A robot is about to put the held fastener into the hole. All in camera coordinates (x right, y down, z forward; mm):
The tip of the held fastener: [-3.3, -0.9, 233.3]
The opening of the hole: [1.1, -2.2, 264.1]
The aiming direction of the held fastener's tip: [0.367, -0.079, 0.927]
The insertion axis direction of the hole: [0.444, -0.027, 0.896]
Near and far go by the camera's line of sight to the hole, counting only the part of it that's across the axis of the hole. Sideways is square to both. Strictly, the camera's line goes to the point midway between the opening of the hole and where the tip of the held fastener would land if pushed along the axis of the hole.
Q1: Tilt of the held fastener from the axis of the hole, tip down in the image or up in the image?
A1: Up
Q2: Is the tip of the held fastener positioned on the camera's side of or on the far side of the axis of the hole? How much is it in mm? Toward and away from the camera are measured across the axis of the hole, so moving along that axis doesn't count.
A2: Camera's side, 9.7 mm
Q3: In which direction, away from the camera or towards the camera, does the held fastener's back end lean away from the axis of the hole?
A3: Towards
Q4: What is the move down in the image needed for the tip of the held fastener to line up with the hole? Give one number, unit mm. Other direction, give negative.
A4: -0.8
